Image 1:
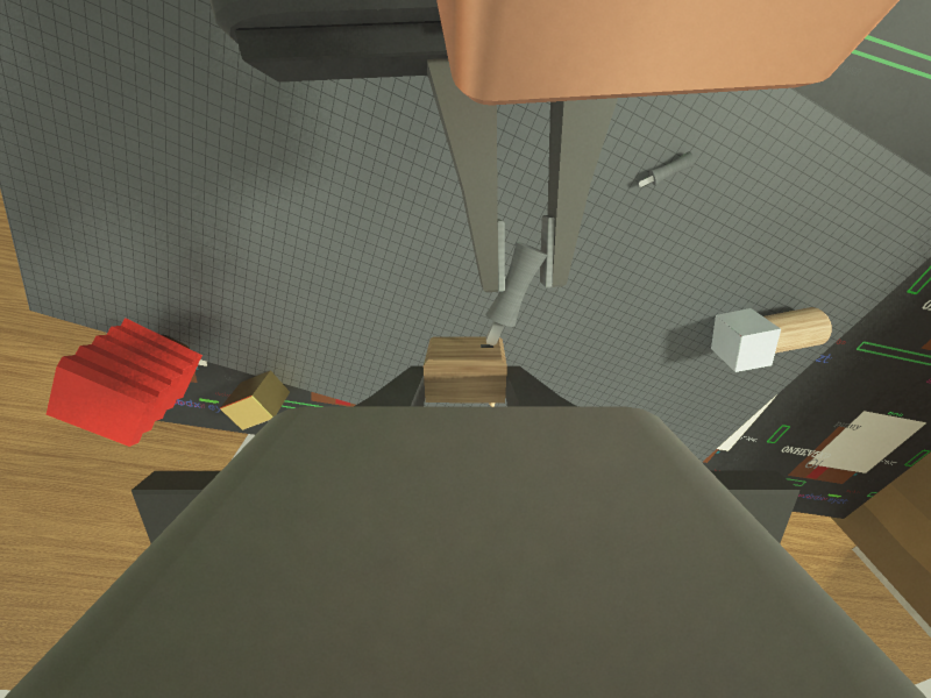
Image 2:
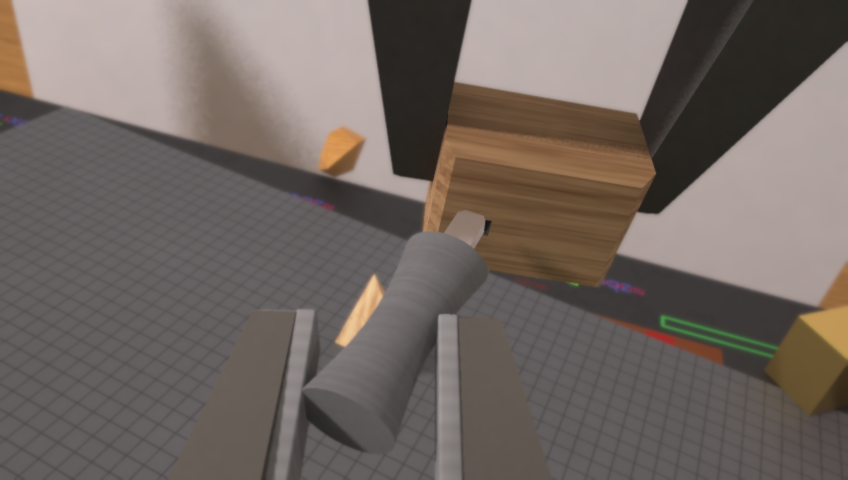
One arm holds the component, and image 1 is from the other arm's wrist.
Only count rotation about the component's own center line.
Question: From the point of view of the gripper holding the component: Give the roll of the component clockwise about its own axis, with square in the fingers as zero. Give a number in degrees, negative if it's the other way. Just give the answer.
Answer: +0.3

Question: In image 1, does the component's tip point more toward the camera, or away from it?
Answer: Away
